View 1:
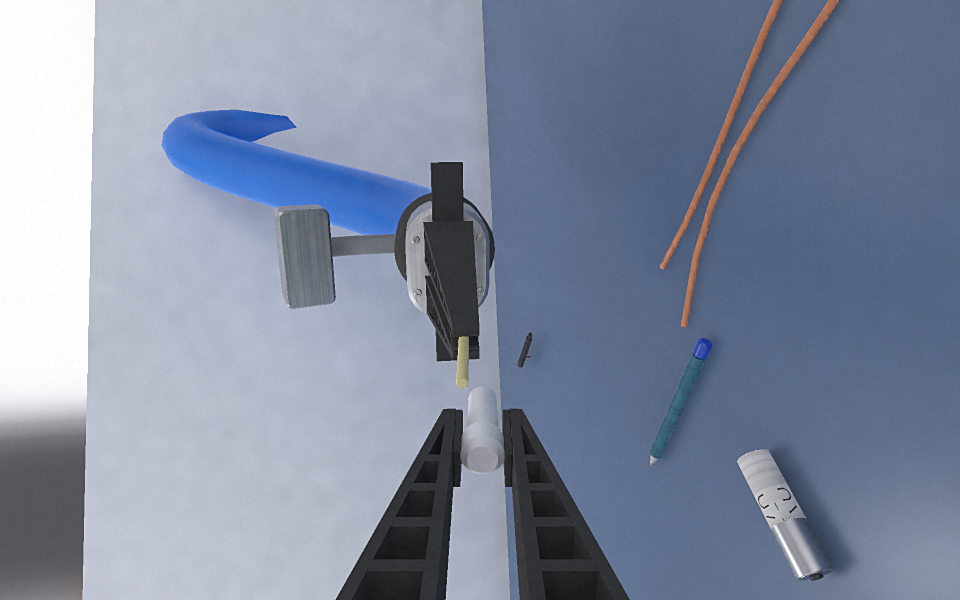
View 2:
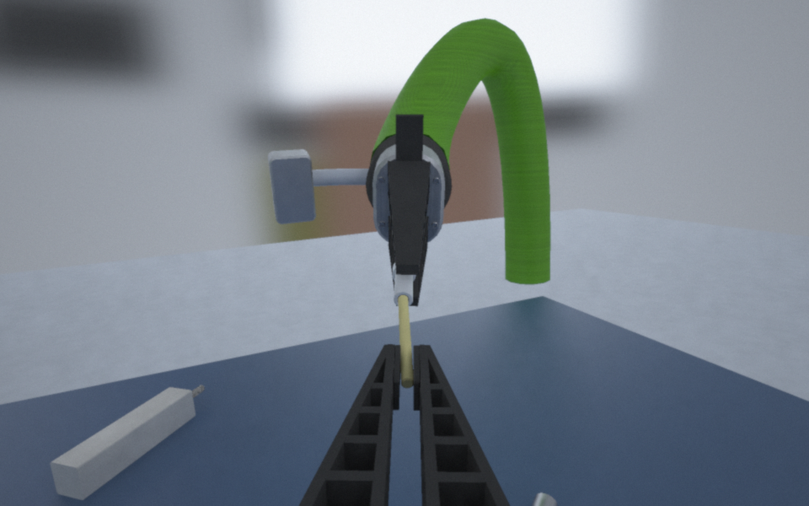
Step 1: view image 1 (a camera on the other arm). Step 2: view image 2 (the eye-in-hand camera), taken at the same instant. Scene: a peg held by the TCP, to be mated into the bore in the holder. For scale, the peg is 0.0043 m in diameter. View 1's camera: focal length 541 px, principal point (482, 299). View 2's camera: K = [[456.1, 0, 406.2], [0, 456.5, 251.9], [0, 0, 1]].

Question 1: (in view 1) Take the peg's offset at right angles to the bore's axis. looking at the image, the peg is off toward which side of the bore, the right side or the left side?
the left side
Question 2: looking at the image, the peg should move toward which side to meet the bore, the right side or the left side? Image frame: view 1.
the right side
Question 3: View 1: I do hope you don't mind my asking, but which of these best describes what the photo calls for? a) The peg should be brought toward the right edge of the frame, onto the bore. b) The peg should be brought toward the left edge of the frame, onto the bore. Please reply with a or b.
a
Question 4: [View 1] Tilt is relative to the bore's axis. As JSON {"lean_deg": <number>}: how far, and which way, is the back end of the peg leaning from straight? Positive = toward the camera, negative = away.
{"lean_deg": -3}
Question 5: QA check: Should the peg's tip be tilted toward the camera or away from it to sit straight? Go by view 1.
The tip should be tilted 3° away from the camera.
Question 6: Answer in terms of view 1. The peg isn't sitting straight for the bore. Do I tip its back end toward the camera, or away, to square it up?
Toward
